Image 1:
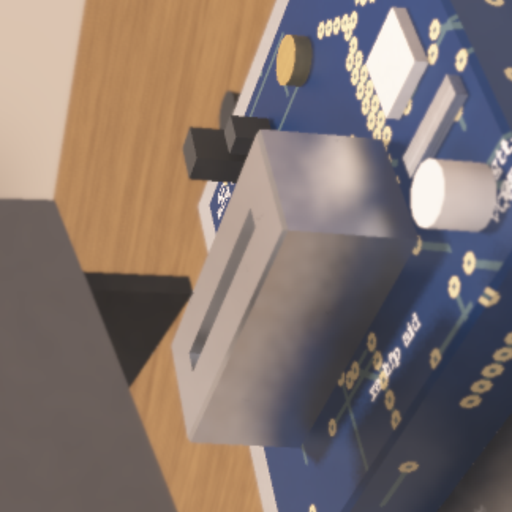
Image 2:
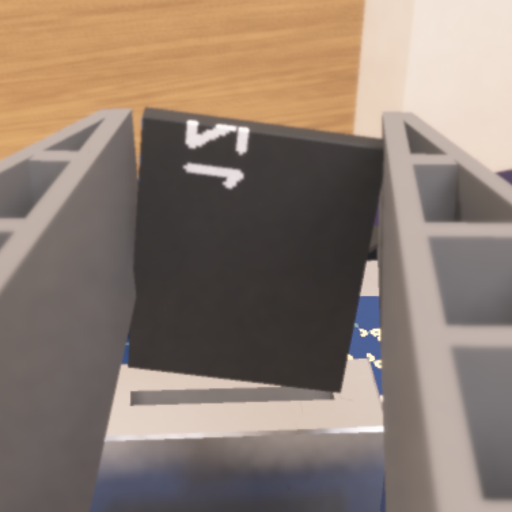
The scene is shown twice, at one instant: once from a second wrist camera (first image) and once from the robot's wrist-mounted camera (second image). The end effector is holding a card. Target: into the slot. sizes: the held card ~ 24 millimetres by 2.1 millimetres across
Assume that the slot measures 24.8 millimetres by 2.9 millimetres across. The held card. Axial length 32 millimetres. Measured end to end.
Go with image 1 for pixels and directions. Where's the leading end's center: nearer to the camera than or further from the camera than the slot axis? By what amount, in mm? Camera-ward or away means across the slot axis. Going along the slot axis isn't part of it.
Nearer, 4.5 mm
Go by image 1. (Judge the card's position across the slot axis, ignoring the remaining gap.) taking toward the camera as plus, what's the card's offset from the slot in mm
+4.5 mm
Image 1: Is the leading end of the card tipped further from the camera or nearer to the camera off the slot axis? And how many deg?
Further, 6°
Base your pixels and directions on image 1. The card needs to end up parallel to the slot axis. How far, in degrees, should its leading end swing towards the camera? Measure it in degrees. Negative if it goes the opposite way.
+6
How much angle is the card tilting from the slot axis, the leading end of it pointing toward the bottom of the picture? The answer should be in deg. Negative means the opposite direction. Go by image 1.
-1
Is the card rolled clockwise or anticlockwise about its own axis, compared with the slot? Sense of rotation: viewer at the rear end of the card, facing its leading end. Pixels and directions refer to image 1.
Clockwise
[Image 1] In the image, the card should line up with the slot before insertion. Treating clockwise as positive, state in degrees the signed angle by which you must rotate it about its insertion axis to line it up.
-9°
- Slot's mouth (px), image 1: (220, 294)
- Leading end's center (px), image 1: (153, 344)
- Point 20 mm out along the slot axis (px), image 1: (42, 283)
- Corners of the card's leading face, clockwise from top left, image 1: (190, 276), (194, 294), (120, 405), (117, 388)
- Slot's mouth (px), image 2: (233, 395)
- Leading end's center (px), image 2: (235, 375)
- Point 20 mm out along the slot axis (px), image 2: (237, 254)
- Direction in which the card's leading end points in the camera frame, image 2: [-0.14, 0.82, 0.55]
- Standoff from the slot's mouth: 8.5 mm
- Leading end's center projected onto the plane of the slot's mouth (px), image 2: (233, 434)
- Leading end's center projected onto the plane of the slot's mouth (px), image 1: (230, 349)
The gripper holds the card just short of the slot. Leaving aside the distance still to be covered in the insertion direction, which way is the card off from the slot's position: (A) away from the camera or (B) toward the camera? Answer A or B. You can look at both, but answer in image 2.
B
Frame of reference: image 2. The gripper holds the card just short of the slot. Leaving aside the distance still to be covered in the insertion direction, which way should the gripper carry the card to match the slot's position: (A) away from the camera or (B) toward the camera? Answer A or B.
A
